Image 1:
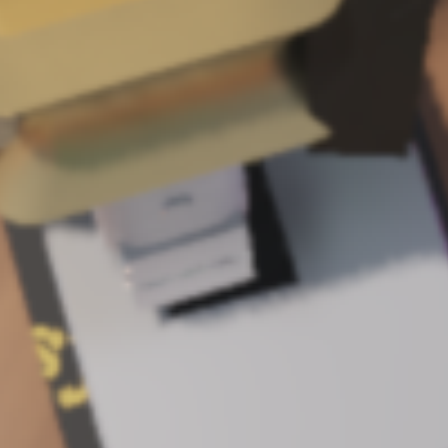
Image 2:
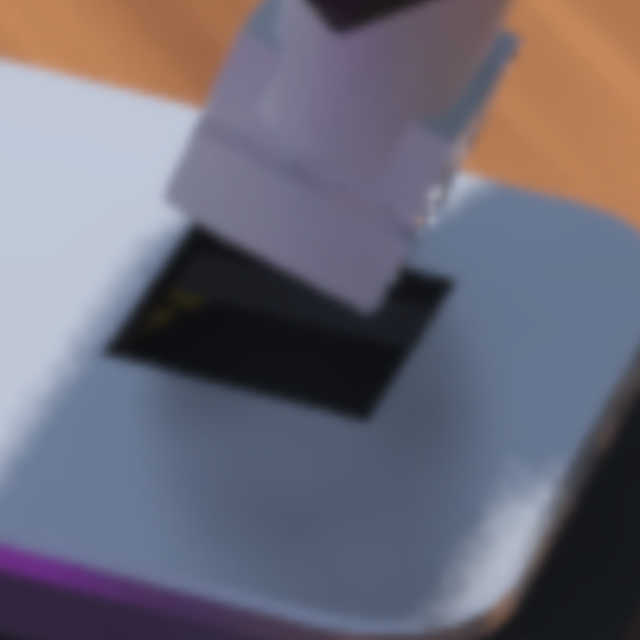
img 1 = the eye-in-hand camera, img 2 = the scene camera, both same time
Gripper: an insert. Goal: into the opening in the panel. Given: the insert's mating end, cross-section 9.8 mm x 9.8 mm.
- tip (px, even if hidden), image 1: (179, 247)
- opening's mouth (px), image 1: (216, 236)
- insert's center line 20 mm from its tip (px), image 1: (153, 119)
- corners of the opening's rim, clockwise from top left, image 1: (136, 192), (259, 159), (297, 281), (171, 315)
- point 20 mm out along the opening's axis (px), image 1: (235, 177)
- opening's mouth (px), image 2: (280, 317)
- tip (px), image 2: (301, 207)
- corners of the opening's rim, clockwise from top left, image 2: (200, 218), (451, 281), (364, 418), (107, 353)
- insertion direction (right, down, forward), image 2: [-0.06, 0.86, 0.51]
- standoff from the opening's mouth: 3 mm
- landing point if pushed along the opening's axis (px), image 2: (296, 269)
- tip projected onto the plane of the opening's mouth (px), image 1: (177, 254)
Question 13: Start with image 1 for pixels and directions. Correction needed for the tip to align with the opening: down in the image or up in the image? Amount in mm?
2 mm up
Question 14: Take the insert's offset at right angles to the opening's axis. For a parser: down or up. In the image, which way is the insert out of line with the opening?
down
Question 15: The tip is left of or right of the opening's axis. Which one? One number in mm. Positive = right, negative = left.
-3
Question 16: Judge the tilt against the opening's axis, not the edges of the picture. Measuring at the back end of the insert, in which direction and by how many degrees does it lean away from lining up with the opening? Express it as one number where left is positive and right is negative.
+8°
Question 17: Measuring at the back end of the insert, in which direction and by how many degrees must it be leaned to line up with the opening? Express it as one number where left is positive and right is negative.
-8°
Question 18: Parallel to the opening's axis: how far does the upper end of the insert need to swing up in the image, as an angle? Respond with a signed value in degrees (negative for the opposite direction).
-15
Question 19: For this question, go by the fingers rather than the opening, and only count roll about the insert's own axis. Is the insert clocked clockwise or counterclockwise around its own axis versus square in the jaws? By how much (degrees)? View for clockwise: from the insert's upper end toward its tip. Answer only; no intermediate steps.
22° counterclockwise
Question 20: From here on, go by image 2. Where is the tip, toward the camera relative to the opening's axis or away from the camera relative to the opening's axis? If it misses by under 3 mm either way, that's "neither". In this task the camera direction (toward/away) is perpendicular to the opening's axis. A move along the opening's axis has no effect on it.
away
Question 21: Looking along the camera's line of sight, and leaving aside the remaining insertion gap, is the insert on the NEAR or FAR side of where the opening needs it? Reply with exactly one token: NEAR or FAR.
FAR
